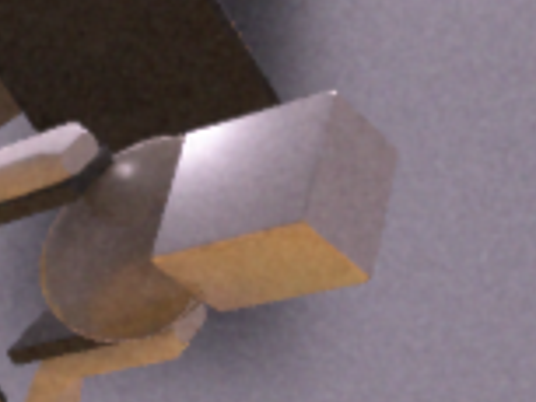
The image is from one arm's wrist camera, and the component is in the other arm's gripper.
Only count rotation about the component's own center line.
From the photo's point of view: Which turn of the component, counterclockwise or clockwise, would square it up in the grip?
clockwise
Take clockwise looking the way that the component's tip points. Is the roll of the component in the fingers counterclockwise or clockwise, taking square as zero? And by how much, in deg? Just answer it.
clockwise, 23.9°
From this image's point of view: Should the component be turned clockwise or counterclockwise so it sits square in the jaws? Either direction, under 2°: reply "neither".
clockwise
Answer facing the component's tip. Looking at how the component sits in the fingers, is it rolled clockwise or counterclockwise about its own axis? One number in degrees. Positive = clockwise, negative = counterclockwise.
-23.9
